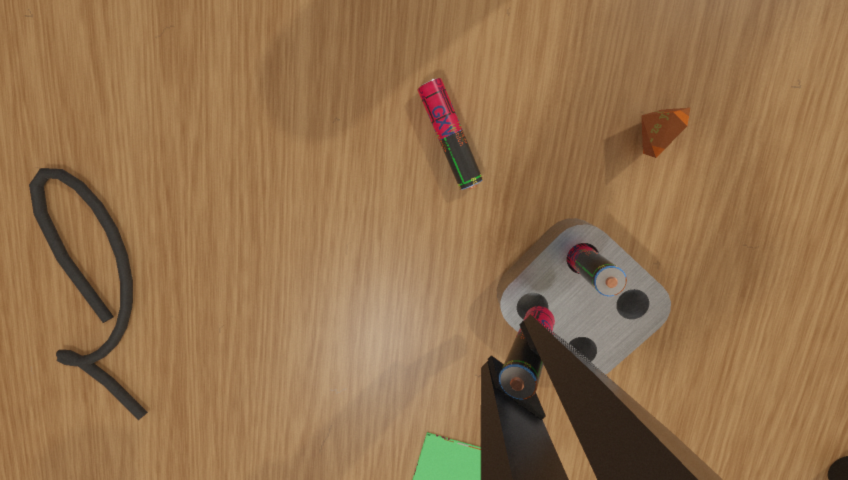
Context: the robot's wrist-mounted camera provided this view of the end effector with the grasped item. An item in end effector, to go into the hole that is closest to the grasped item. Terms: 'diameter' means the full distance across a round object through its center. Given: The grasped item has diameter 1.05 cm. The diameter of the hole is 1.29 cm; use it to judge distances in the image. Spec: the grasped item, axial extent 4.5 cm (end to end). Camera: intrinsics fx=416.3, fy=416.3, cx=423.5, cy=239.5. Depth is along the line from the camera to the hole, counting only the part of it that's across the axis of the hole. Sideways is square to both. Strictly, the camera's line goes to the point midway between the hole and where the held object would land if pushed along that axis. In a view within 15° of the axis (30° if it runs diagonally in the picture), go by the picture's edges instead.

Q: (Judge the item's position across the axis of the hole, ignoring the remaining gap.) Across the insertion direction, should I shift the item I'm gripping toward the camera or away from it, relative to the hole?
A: I should shift it away from the camera.

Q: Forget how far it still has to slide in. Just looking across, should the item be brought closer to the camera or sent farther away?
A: farther away

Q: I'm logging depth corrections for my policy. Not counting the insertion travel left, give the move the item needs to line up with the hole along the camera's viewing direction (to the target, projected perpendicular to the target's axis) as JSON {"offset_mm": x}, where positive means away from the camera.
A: {"offset_mm": 2.7}

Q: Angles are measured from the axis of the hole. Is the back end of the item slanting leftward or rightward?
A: It slants leftward.

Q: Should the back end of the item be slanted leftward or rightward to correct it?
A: It should be slanted rightward.
